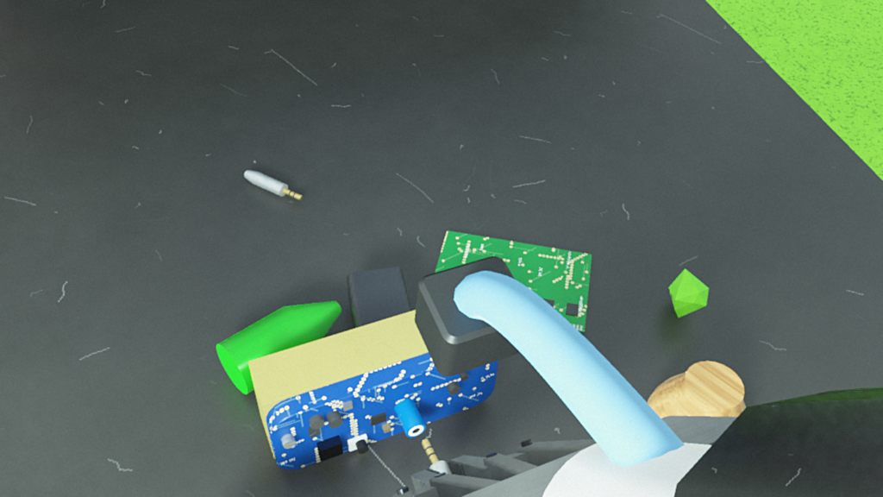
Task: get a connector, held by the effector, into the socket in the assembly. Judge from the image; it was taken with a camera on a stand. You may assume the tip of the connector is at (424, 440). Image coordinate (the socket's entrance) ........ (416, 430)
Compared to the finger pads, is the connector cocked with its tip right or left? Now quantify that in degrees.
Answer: 1 degree left
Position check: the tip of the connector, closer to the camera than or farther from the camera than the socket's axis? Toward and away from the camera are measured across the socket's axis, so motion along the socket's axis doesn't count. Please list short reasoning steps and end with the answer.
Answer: Tip at (424, 440), socket at (416, 430)
Gap along the axis ≈ 11.3 mm
Pushed straight in, it lands at (414, 420)
Its miss has a component of 9.6 px closer to the camera
Scale that way ≈ 1.1 px/mm
Offset = 9.6 / 1.1 = 8.7 mm
So: Closer
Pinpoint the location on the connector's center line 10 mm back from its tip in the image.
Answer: (433, 459)
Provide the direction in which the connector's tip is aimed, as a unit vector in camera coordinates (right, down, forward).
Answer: [-0.41, -0.64, 0.65]
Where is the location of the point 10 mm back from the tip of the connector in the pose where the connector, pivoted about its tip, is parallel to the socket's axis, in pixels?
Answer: (433, 459)
